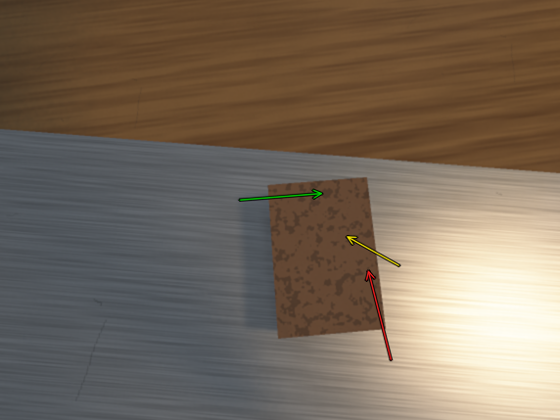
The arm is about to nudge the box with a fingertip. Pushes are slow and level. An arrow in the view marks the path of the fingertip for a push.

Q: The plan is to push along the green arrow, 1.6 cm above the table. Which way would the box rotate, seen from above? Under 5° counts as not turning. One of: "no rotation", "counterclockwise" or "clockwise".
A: clockwise
